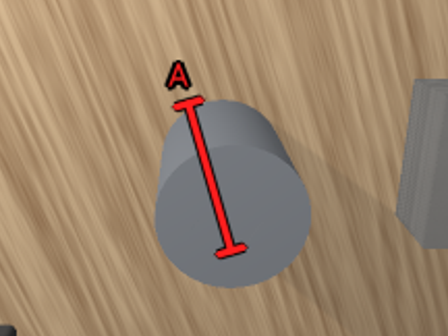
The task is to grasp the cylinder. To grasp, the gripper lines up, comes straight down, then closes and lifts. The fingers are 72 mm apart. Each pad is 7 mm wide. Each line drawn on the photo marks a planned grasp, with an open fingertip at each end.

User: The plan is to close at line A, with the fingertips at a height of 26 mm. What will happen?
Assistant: It's held firmly, and lifts cleanly.
